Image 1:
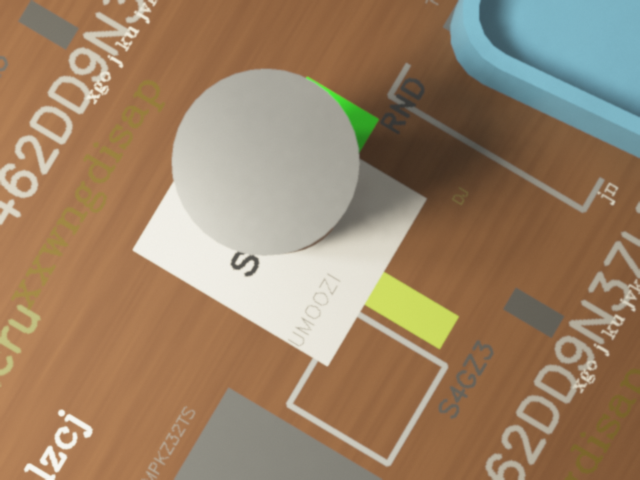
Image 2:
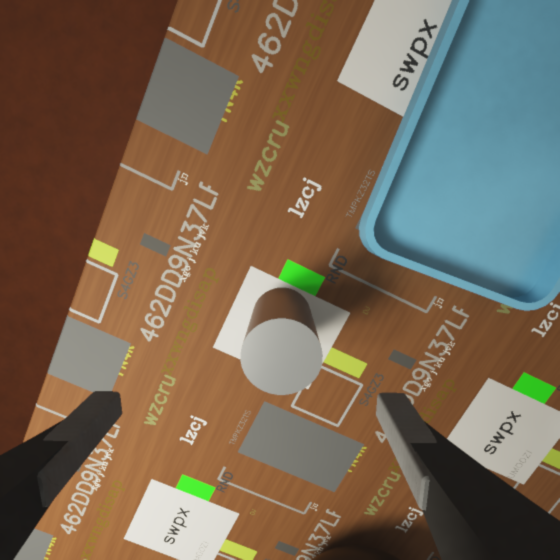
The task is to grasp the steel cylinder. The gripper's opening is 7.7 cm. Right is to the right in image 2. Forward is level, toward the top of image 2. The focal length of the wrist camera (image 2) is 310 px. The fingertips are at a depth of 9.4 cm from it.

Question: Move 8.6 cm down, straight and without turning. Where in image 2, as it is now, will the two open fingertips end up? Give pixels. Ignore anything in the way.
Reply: [197, 313] and [331, 314]

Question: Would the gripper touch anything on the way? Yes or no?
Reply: No

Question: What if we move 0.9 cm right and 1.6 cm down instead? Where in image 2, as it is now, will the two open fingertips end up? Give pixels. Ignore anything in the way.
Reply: [168, 376] and [387, 377]

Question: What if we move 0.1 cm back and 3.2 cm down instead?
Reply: [162, 356] and [352, 357]
